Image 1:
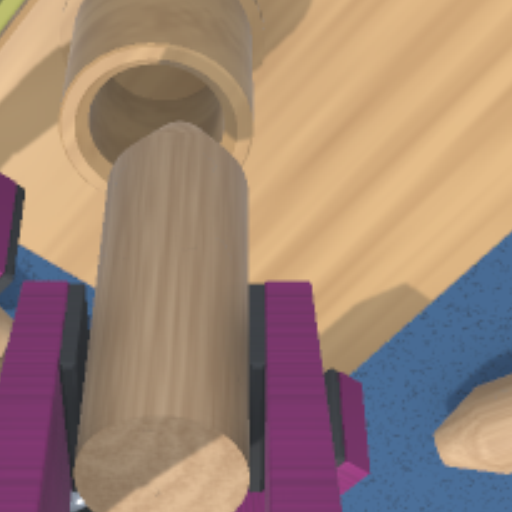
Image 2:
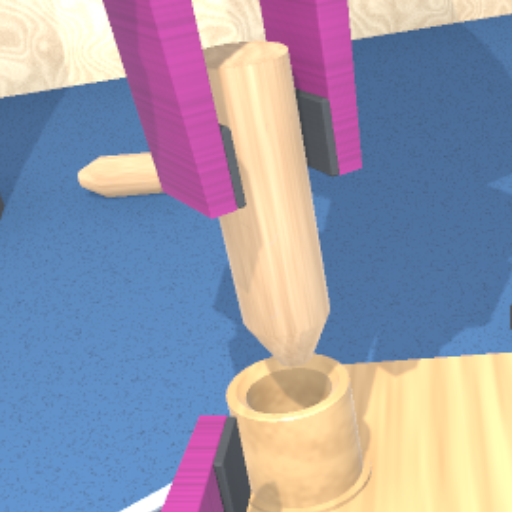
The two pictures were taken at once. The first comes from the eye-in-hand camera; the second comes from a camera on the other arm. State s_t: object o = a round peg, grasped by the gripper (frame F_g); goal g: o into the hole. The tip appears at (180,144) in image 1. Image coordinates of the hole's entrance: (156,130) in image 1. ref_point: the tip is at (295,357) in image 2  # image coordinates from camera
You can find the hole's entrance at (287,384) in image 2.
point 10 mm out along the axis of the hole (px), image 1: (153,171)
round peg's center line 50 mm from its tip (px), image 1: (166,392)
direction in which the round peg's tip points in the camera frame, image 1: [0.00, -0.67, 0.75]
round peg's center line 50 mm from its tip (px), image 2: (250,129)
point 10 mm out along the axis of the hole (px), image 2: (279,345)
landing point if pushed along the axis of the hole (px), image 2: (299,376)
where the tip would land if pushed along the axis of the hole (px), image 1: (181,125)
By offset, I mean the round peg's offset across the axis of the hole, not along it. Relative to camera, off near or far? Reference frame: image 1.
Near
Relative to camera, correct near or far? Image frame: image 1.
Far
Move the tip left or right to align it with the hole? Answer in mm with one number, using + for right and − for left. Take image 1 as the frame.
-3.5
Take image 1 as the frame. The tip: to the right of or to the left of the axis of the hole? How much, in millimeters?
right, 3.5 mm
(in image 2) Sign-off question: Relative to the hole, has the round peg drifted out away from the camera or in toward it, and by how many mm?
Out away from the camera, 2.5 mm
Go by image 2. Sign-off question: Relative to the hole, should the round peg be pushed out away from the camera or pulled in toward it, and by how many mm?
In toward the camera, 2.5 mm
